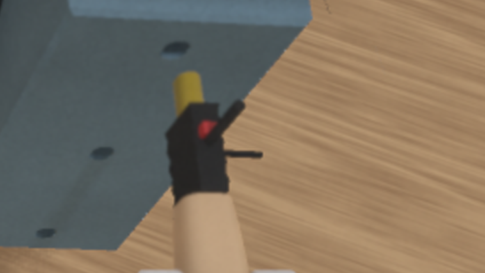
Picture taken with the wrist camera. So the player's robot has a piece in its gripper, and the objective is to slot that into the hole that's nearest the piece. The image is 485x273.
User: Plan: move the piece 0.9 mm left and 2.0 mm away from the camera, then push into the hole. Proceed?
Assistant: Yes. It's already straight, so go ahead.
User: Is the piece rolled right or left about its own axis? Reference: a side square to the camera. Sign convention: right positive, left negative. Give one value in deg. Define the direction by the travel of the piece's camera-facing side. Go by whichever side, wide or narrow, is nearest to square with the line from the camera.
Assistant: 24
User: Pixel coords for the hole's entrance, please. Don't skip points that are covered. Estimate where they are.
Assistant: (175, 50)
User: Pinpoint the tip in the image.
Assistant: (186, 79)
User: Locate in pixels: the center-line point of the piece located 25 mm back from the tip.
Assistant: (208, 252)
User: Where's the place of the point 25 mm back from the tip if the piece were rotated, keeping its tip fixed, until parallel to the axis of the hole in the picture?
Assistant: (208, 252)
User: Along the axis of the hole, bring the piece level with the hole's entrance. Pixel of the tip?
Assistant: (181, 41)
